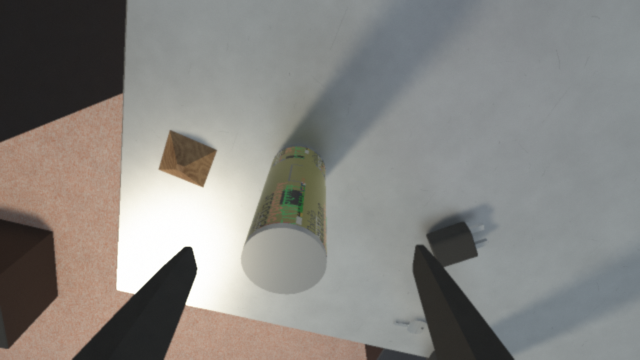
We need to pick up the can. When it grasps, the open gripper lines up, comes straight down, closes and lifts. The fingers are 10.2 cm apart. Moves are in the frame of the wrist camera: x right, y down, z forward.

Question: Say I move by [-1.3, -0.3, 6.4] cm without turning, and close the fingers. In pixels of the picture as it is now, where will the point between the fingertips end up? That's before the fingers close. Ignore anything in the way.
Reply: [288, 228]

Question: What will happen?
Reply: It's held firmly, and lifts cleanly.
